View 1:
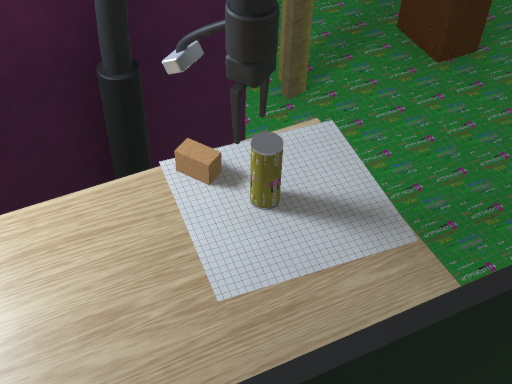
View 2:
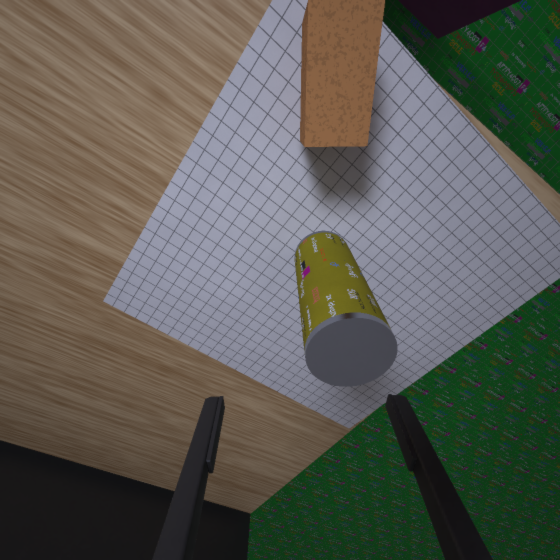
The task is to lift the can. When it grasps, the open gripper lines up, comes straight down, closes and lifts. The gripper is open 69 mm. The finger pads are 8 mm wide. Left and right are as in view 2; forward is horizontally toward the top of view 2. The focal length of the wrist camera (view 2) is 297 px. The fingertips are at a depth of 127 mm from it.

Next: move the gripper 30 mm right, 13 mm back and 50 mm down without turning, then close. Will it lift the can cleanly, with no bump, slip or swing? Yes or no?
Yes
